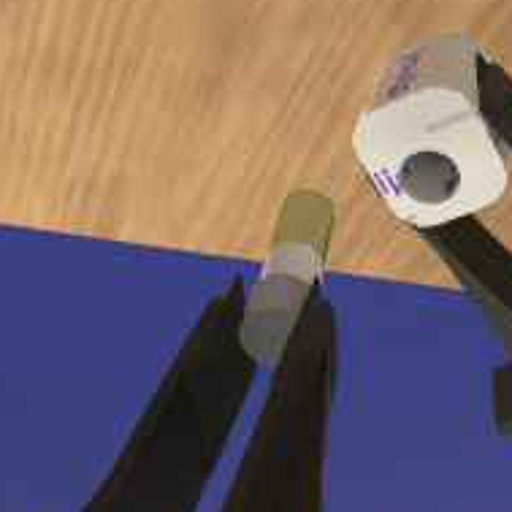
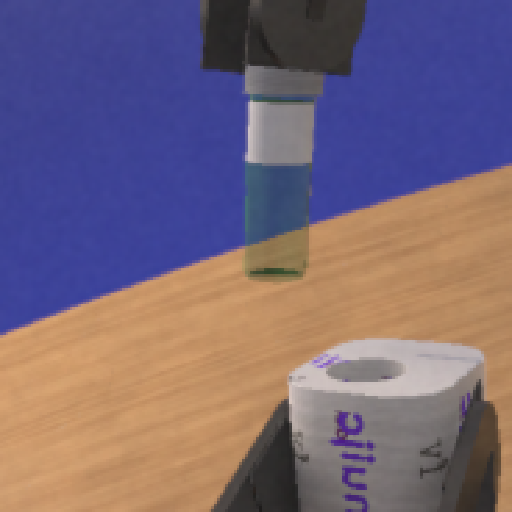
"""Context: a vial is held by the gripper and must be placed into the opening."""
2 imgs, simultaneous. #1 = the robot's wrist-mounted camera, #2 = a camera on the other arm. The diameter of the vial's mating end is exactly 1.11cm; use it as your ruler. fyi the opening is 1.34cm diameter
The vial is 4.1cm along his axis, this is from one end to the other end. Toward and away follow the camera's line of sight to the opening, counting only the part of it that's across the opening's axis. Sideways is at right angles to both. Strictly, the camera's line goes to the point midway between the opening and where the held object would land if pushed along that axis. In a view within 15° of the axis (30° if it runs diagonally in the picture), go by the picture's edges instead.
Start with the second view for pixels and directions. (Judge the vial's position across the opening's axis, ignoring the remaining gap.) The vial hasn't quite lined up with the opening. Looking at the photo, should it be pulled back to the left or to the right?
It should be pulled back to the right.

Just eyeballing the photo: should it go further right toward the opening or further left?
It should go further right.

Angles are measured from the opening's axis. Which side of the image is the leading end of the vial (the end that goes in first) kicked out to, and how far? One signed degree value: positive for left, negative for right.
4°

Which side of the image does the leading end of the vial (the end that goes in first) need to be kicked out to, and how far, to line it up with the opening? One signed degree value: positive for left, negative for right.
-4°

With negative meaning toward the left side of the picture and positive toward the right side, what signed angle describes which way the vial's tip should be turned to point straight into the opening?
+4°

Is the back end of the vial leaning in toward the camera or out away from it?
toward

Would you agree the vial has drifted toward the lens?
No
